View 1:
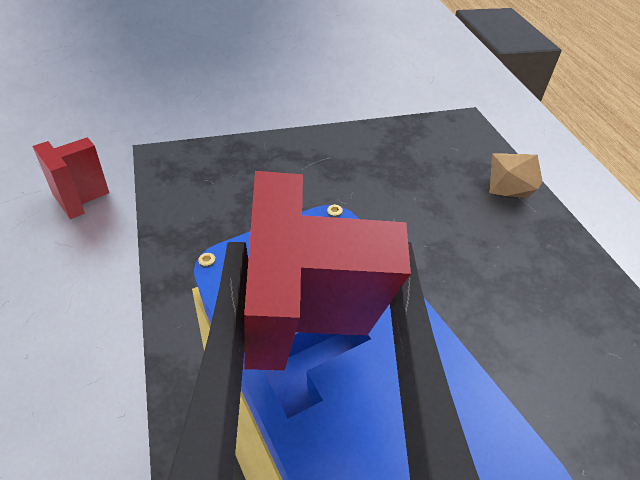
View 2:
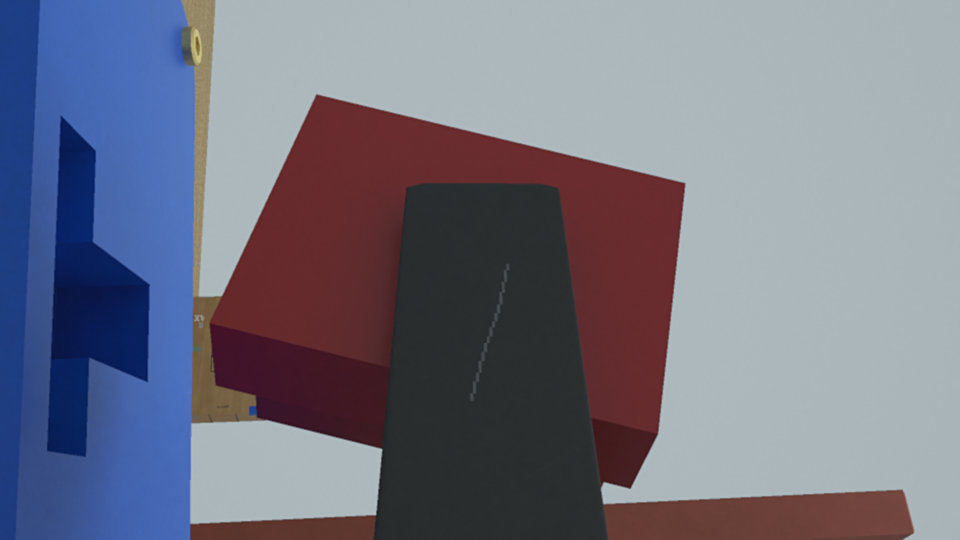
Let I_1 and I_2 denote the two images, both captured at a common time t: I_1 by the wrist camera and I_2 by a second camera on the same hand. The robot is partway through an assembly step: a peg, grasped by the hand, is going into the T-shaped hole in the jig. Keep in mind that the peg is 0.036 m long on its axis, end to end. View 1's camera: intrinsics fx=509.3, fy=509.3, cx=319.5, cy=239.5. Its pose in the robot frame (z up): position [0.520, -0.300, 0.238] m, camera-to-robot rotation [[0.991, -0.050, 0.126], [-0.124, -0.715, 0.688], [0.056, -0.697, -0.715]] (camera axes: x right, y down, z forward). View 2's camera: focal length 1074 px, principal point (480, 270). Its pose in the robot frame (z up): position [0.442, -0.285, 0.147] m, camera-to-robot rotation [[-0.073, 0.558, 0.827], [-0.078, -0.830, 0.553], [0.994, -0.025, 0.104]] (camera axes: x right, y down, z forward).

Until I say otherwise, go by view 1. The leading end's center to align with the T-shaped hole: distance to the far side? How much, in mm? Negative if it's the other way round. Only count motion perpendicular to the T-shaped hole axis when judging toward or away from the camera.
+0.1
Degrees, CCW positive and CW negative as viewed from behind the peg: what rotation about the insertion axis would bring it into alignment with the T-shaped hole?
27.4°
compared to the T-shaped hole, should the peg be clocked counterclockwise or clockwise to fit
counterclockwise
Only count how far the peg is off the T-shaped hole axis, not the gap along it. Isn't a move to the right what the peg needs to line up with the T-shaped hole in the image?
Yes
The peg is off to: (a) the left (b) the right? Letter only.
a
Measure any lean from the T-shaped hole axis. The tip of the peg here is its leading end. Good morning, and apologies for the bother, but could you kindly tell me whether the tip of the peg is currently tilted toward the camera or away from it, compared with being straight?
Away
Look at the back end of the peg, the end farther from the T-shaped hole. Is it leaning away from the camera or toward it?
Toward it
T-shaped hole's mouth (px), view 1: (313, 346)
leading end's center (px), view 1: (308, 311)
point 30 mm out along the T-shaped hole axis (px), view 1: (311, 275)
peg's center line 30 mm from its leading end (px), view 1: (325, 258)
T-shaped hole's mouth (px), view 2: (107, 308)
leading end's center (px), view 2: (270, 296)
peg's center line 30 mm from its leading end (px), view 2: (568, 370)
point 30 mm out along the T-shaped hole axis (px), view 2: (413, 296)
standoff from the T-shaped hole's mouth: 16.0 mm
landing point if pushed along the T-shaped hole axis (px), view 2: (105, 303)
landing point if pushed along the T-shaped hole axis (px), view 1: (309, 346)
